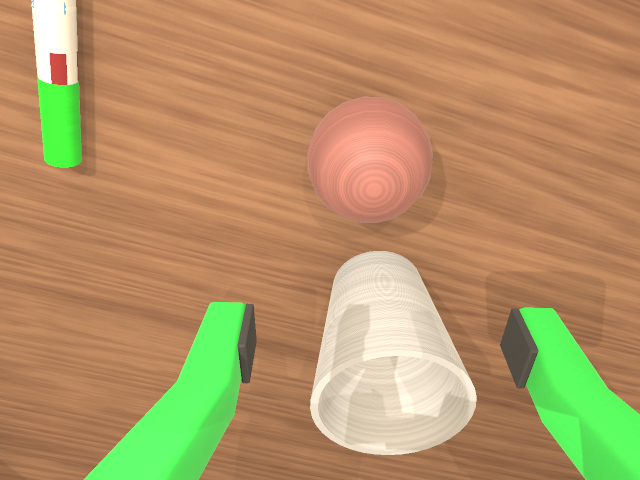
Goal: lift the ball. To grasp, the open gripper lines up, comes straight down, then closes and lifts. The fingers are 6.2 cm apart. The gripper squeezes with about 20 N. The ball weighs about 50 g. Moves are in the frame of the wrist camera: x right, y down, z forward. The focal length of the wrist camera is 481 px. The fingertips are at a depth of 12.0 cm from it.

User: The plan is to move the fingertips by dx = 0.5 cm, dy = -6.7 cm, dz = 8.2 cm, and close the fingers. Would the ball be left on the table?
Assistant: No

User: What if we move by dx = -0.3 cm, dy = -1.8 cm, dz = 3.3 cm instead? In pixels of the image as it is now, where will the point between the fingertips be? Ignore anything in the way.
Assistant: (356, 247)

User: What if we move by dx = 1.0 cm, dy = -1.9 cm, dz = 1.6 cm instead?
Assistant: (407, 245)

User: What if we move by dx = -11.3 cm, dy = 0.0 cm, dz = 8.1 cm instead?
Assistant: (84, 290)

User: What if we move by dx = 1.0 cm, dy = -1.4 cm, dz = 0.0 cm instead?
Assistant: (418, 266)

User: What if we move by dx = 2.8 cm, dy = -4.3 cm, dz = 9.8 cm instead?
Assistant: (415, 191)

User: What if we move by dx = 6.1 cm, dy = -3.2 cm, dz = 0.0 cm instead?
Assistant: (623, 193)

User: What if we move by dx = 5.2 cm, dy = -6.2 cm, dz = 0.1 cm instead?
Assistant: (587, 77)

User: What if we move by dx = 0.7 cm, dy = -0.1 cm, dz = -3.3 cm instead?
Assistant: (440, 352)
